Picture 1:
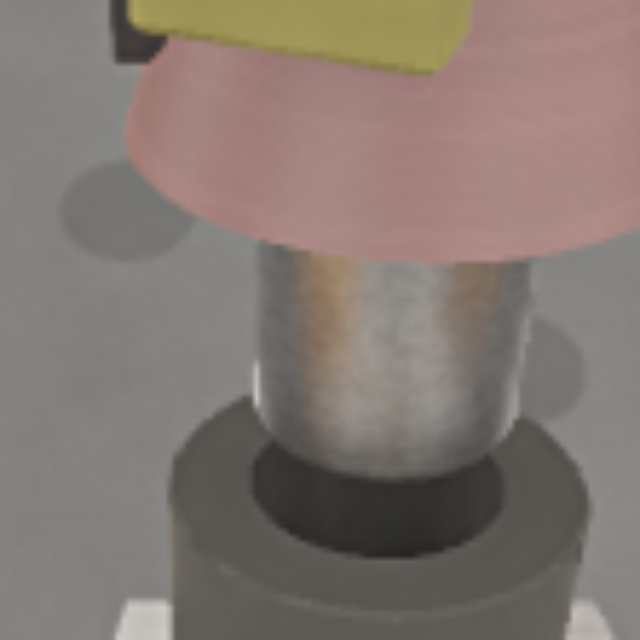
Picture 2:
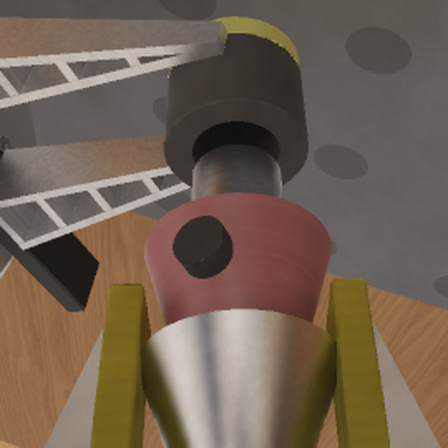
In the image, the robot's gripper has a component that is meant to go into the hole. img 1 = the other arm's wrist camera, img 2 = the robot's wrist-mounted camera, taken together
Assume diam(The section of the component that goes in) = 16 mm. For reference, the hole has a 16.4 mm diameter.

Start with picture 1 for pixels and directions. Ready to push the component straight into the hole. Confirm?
Yes. It's lined up and straight, so slide it straight in.
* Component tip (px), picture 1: [383, 411]
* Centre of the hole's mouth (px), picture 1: [377, 481]
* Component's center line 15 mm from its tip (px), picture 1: [404, 175]
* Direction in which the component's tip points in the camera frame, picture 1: [0.00, 0.74, 0.68]
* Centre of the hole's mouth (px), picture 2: [236, 152]
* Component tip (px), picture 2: [236, 173]
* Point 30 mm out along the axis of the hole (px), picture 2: [238, 292]
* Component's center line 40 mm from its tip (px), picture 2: [240, 383]
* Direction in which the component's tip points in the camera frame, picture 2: [-0.03, -0.64, 0.76]
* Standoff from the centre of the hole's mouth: 0.0051 m
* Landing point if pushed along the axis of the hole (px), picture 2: [236, 152]
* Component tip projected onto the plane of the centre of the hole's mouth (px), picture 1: [377, 481]
